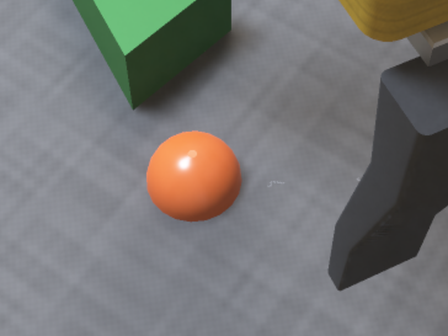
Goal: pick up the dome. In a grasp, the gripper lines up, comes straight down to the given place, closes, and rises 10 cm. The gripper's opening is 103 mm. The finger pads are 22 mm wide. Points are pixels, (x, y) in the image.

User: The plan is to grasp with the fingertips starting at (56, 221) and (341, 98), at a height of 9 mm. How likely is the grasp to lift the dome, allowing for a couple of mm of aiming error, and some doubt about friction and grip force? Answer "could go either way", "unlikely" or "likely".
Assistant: could go either way
